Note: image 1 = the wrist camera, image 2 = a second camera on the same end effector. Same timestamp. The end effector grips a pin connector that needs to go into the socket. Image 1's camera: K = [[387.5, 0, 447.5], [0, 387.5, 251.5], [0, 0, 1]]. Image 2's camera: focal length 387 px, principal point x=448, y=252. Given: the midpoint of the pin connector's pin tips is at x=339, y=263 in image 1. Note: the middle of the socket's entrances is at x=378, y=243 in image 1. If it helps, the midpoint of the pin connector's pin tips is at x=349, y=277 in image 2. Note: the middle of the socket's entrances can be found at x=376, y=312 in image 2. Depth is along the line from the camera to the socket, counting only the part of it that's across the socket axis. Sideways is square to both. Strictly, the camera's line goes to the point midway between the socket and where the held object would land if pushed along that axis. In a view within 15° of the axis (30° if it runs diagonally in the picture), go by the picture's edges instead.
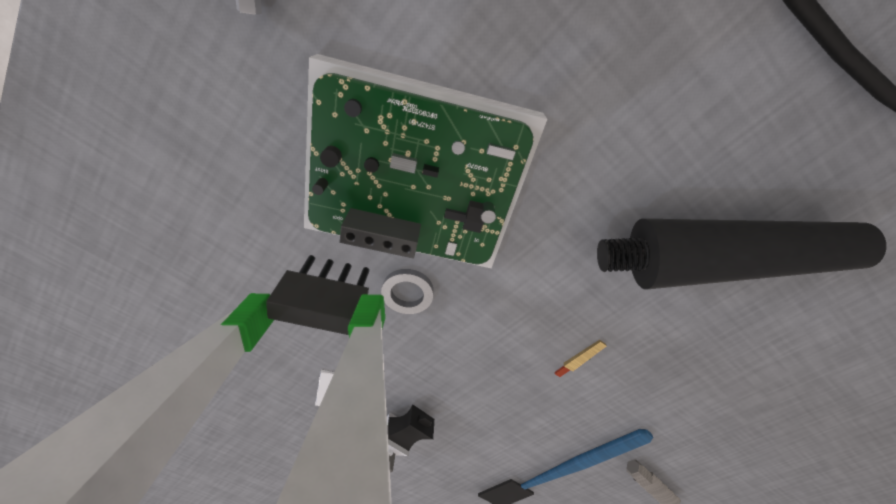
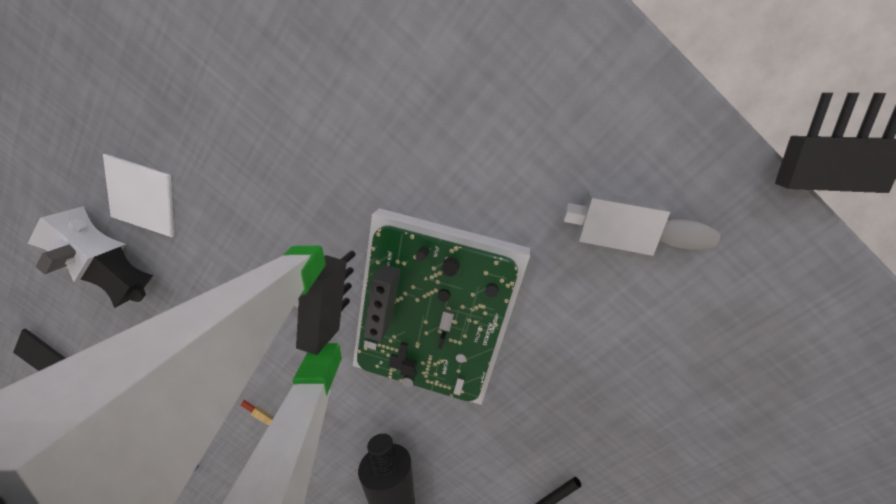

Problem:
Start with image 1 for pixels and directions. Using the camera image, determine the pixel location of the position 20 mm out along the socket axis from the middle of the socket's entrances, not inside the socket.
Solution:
x=368, y=271
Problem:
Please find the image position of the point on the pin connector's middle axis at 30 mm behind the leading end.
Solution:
x=315, y=311
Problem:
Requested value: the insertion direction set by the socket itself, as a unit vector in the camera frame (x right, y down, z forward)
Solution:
[0.04, -0.56, 0.83]
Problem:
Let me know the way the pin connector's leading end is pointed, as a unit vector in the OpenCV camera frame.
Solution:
[0.07, -0.57, 0.82]
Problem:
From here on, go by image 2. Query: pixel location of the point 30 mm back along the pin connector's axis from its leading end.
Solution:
x=314, y=310
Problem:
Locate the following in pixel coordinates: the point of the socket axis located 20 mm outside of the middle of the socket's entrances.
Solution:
x=359, y=337
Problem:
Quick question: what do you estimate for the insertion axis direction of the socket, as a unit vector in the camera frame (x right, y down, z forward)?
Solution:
[0.19, -0.38, 0.91]
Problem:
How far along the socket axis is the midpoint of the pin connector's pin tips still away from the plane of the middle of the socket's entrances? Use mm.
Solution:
1.8 mm
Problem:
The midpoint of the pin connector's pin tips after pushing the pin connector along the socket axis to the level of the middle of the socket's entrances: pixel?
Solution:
x=351, y=276
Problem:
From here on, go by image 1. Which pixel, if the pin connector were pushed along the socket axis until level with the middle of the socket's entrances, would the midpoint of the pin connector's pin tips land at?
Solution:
x=340, y=261
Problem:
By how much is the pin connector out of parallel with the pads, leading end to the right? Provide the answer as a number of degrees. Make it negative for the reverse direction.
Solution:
3.1
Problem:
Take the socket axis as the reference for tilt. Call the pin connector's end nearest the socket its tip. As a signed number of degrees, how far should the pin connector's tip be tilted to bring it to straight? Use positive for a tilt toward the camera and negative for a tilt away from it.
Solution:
-1.8°
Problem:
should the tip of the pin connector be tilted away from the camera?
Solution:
yes
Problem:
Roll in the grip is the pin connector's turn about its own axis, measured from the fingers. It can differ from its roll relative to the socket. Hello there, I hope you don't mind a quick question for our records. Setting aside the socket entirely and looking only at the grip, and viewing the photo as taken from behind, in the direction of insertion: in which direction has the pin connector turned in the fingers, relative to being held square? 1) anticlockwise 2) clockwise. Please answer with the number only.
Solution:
2
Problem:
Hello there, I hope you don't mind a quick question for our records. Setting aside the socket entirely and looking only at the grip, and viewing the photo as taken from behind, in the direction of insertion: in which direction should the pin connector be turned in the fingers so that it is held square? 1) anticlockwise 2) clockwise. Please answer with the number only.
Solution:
1
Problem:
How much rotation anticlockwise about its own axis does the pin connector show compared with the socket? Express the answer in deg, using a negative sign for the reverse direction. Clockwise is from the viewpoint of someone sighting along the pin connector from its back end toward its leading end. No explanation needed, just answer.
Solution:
0.3
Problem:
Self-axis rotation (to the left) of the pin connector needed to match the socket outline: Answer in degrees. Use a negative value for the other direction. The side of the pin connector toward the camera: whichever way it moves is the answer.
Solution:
-0.3
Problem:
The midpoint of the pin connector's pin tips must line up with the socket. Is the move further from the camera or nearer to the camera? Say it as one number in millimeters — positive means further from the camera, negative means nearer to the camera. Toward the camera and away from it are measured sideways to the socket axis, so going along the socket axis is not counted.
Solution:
-16.7
